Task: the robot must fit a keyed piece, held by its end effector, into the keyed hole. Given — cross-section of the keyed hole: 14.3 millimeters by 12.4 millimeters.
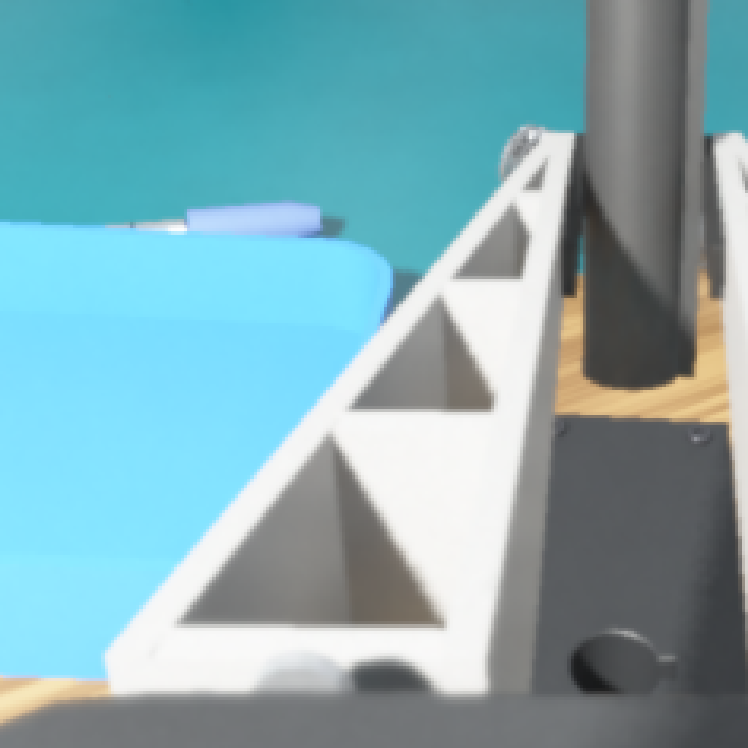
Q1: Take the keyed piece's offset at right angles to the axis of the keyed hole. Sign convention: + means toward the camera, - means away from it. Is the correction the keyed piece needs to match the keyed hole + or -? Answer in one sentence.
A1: The correction is +.

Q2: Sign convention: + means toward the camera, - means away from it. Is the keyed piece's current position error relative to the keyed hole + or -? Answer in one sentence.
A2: The error is -.

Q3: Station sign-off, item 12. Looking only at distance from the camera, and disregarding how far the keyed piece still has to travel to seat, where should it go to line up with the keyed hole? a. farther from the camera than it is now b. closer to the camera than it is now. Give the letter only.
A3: b

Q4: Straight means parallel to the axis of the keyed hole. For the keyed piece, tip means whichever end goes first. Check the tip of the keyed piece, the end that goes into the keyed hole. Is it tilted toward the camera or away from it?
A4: Toward the camera

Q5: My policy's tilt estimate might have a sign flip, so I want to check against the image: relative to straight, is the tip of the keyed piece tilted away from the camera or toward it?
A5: The tip is tilted toward the camera.

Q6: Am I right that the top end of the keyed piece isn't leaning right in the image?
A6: Yes

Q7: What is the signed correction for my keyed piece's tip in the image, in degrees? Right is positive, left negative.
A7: -3°
